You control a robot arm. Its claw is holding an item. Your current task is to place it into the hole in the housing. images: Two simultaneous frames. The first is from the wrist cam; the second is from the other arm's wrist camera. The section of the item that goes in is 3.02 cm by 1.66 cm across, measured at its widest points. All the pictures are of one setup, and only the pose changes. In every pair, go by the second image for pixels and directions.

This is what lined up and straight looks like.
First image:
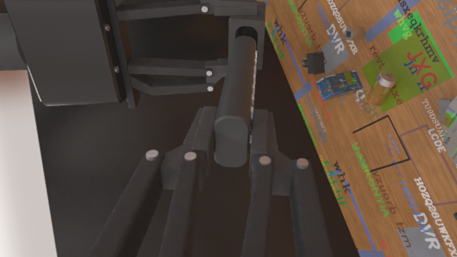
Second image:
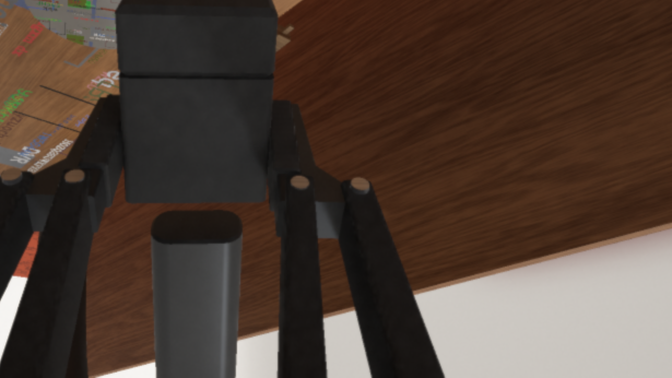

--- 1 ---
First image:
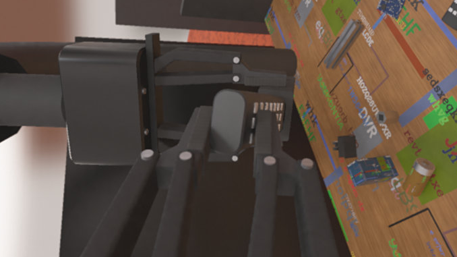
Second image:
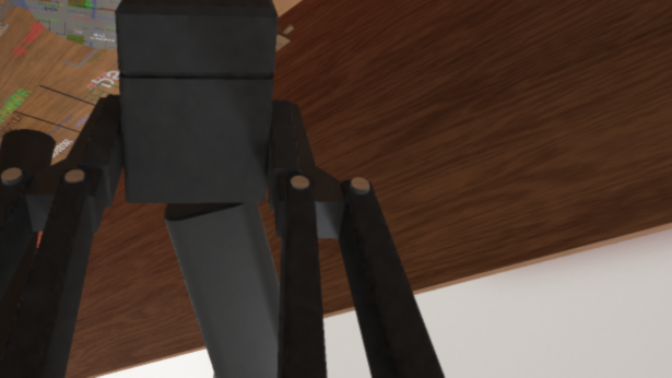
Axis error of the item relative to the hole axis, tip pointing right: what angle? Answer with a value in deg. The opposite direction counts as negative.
-16

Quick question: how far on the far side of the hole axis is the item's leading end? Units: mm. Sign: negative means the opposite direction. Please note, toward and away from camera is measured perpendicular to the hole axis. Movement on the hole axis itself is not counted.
0

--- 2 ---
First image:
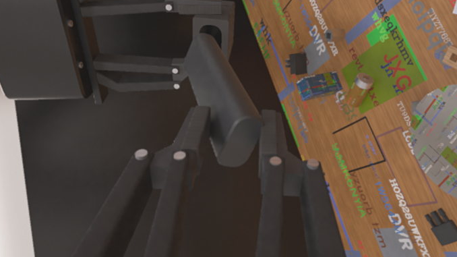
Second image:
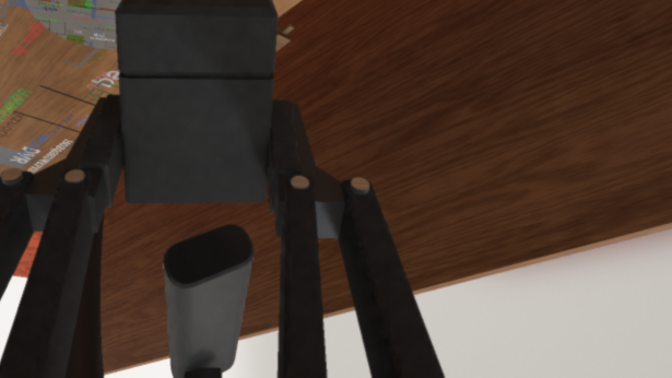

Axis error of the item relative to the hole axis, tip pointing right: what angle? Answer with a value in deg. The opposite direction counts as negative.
1

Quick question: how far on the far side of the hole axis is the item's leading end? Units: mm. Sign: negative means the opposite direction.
-4

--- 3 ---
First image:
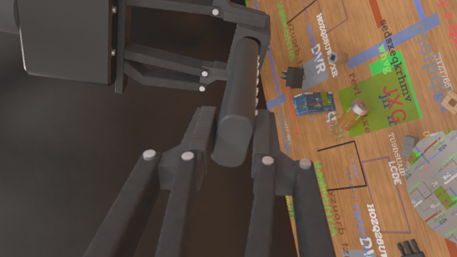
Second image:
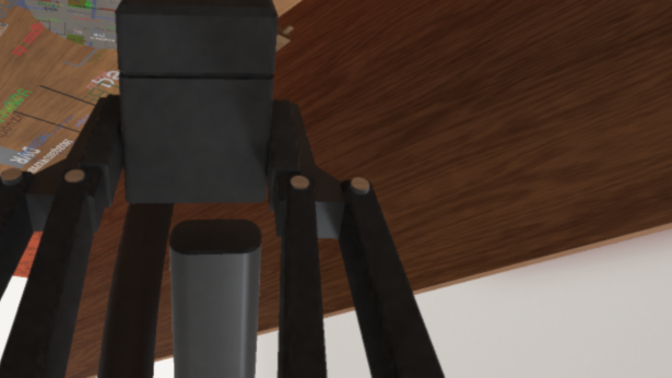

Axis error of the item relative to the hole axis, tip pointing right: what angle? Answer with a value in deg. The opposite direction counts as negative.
-1

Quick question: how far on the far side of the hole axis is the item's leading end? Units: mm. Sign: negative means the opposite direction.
-3
